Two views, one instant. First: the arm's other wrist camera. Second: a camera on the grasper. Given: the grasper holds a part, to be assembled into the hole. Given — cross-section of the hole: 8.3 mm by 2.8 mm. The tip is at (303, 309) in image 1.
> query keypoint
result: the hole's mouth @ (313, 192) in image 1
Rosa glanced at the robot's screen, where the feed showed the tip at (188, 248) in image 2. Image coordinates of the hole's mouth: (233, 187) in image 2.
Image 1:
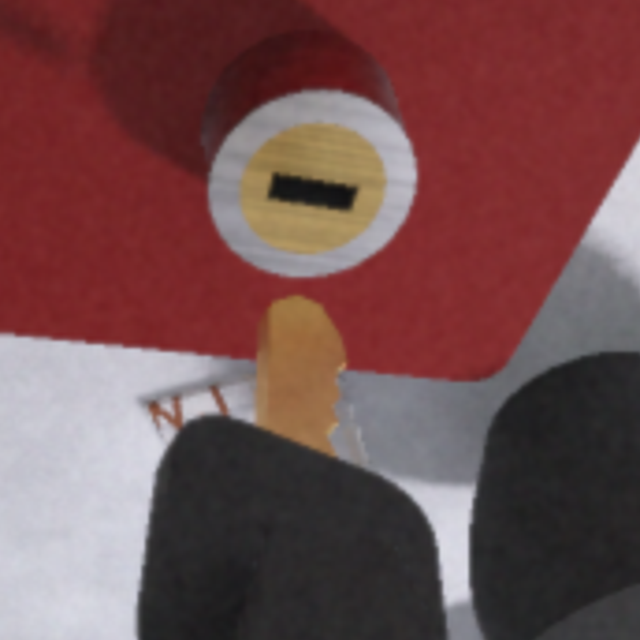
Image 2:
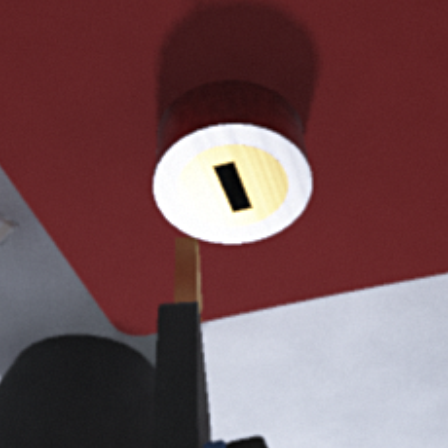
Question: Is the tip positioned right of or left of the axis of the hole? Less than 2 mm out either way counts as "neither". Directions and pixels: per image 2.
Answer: Left

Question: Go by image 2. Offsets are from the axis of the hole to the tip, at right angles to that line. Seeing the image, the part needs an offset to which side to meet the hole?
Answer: The right

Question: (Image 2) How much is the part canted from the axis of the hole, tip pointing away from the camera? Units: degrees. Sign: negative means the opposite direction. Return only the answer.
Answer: 8

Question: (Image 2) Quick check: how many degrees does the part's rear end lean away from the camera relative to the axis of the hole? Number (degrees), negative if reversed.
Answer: -8

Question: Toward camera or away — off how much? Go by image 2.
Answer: 1.0 mm away from the camera.

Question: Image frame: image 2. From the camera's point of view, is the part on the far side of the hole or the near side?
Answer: The far side

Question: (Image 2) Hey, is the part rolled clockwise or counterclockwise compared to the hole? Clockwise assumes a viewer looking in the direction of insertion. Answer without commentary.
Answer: Clockwise
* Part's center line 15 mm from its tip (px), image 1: (303, 423)
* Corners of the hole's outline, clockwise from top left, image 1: (273, 171), (359, 186), (351, 212), (266, 198)
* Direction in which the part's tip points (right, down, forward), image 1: [0.00, -0.78, 0.62]
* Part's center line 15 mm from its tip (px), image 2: (188, 338)
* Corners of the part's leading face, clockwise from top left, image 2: (178, 241), (197, 240), (199, 256), (180, 257)
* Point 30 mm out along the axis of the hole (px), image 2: (243, 389)
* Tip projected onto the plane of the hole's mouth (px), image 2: (189, 194)
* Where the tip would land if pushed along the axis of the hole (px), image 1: (291, 240)

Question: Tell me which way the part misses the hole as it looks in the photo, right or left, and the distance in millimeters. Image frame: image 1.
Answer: Left, 2.9 millimeters

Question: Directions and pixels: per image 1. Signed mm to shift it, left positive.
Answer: -2.9 mm

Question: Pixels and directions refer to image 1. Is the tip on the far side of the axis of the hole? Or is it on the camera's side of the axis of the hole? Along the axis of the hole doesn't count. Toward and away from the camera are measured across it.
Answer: Far side

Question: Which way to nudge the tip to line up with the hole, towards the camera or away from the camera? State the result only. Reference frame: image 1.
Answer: Towards
